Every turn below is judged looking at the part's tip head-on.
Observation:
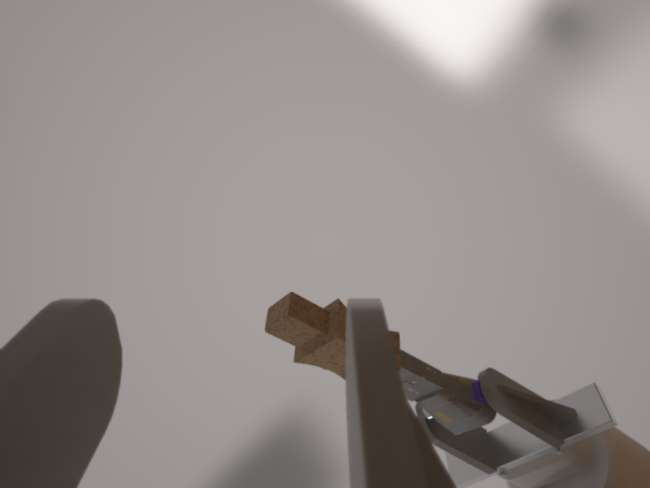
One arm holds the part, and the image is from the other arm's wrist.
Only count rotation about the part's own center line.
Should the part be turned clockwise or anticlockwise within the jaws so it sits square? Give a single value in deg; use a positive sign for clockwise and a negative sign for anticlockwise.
-7
